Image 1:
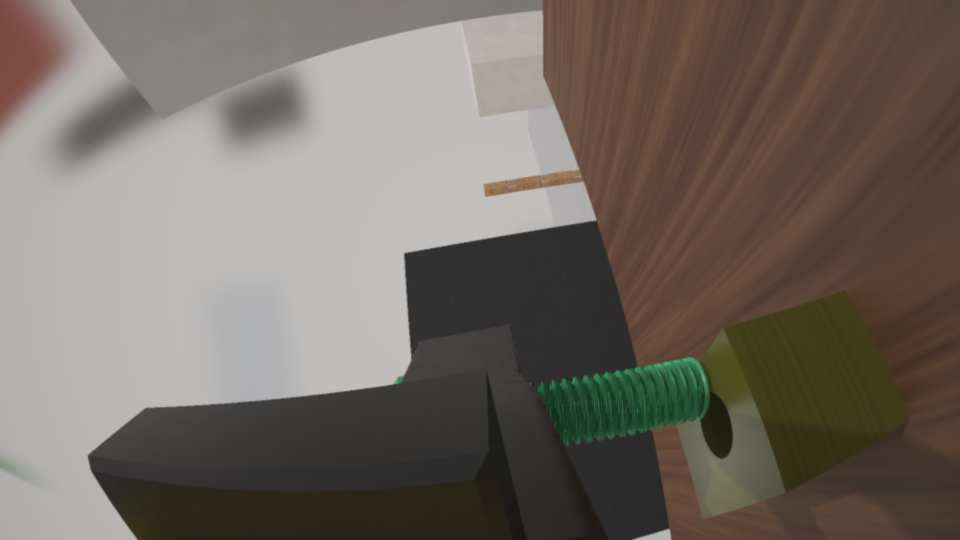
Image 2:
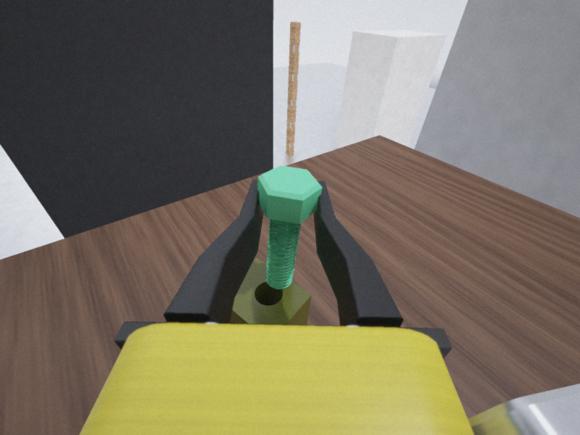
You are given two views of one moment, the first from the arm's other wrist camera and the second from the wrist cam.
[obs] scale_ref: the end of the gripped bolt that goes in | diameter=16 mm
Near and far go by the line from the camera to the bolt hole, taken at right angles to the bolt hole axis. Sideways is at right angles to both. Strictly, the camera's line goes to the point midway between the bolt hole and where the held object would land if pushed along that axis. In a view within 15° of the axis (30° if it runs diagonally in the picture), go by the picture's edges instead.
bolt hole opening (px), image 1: (715, 425)
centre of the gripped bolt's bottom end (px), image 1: (695, 388)
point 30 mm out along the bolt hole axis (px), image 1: (592, 459)
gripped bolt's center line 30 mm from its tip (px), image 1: (576, 410)
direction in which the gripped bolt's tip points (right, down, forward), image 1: [0.99, -0.11, -0.03]
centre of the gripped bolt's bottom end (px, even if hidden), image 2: (278, 279)
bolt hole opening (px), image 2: (268, 293)
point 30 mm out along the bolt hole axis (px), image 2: (268, 257)
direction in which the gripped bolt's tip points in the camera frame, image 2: [-0.10, 0.78, 0.62]
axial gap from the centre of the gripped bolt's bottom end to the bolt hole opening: 0.9 mm
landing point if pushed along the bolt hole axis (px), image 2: (278, 280)
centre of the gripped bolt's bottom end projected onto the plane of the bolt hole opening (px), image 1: (698, 387)
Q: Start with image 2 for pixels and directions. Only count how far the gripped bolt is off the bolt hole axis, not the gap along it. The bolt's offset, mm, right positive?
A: 5.9 mm
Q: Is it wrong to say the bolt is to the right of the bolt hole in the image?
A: No
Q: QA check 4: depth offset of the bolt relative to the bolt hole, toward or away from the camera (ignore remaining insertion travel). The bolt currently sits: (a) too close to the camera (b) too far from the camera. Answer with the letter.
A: b
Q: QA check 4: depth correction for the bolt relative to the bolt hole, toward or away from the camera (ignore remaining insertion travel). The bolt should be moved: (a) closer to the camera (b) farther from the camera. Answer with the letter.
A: a
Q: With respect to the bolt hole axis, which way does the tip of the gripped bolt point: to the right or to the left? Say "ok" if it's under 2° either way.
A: left
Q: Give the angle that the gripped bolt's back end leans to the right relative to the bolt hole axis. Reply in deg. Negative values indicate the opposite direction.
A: 3
